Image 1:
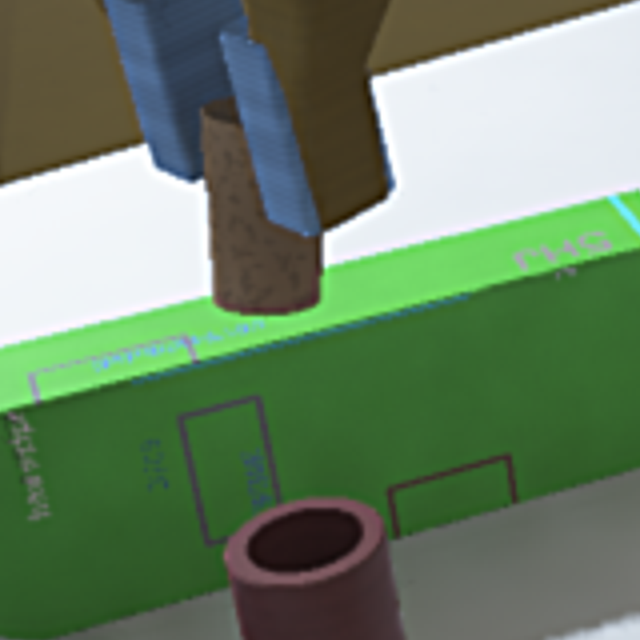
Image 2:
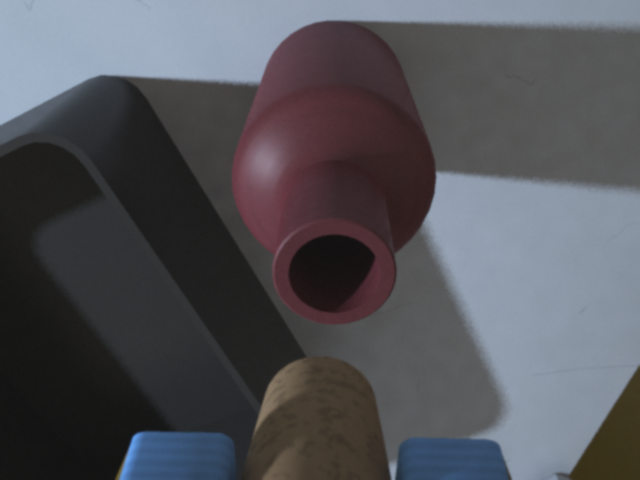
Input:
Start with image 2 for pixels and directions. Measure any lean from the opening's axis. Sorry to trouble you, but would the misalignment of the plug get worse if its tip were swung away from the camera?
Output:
Yes
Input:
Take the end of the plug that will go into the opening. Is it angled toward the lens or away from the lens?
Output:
Away from the lens
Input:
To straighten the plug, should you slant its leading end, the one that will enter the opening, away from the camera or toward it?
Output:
toward
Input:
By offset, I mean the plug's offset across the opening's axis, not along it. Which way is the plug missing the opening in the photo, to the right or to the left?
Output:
It's missing it to the left.
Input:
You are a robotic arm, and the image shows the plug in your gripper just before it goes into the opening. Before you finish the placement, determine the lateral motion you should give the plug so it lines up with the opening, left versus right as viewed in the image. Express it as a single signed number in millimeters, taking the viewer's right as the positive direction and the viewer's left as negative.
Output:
+2.0 mm
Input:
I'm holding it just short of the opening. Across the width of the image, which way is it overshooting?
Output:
To the left.
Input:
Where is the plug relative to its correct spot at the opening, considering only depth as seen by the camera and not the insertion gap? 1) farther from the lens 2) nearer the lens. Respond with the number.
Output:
2
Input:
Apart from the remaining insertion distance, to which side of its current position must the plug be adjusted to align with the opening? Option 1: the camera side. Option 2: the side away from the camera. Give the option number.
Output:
2
